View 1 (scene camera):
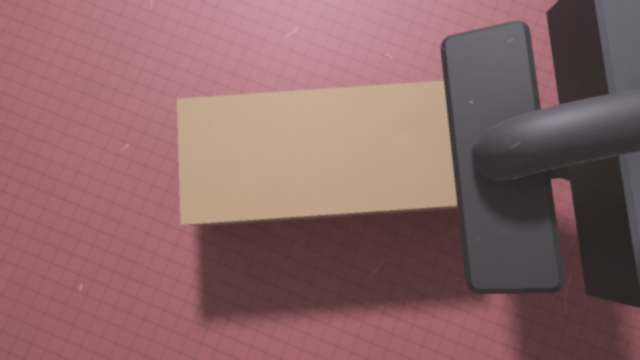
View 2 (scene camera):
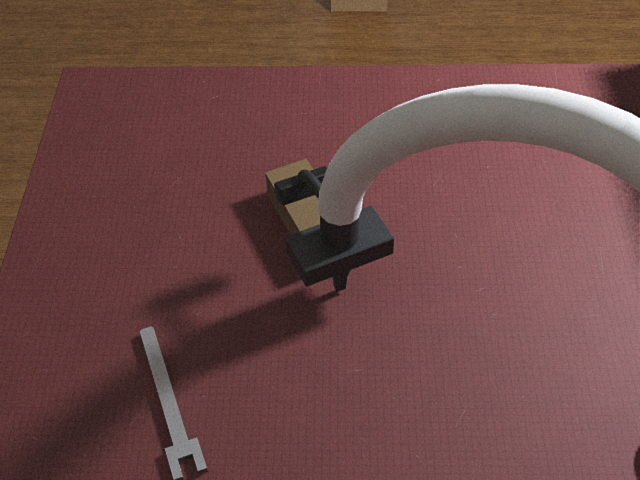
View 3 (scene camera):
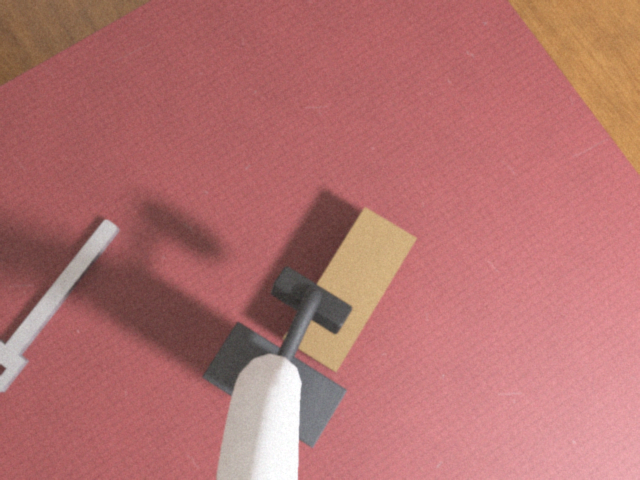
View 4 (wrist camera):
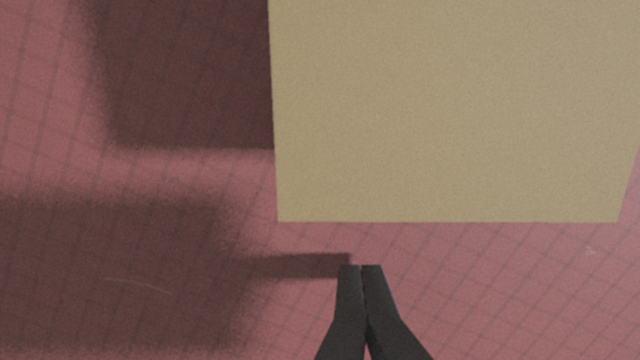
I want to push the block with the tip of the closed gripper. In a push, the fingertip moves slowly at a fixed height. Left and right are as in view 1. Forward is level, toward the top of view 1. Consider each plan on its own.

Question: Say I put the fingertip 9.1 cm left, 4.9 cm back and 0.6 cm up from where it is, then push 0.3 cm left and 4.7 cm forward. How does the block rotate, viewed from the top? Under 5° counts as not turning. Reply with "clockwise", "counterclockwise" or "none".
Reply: counterclockwise

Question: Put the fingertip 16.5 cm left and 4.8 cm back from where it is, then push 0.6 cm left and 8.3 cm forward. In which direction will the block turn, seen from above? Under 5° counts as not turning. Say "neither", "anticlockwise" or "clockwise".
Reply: clockwise

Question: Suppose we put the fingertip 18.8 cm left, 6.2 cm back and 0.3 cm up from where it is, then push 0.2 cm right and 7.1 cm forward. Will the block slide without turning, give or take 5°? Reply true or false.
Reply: false

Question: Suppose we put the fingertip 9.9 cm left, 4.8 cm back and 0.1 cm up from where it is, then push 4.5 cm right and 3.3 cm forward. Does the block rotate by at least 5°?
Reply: Yes

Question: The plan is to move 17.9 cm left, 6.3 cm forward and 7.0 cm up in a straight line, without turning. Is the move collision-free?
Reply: No.

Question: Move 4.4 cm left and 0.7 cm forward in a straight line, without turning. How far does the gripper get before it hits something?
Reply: About 3.3 cm

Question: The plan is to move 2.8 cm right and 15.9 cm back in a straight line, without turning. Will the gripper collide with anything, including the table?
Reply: No.

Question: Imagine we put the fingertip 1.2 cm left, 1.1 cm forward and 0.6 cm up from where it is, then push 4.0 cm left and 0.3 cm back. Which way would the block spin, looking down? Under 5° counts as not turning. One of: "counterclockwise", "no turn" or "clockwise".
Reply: no turn

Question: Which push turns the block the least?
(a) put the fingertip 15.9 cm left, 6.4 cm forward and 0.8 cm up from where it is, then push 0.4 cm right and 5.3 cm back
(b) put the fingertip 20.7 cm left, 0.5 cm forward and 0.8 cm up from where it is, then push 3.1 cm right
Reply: (b)

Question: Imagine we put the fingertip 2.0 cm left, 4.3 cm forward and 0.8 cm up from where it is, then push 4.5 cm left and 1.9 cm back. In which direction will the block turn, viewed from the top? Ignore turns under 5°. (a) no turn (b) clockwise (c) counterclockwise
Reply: a

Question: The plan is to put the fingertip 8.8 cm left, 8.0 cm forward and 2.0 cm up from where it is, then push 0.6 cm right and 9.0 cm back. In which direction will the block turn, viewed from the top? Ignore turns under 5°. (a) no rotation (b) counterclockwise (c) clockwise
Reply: c

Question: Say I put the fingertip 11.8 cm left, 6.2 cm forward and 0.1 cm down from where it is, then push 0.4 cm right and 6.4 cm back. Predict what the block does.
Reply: It slides along with almost no turn.

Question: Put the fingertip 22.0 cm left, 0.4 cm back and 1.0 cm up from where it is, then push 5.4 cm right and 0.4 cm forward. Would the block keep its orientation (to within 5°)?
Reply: Yes

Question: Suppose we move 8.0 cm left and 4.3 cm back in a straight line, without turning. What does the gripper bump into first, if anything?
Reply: The block
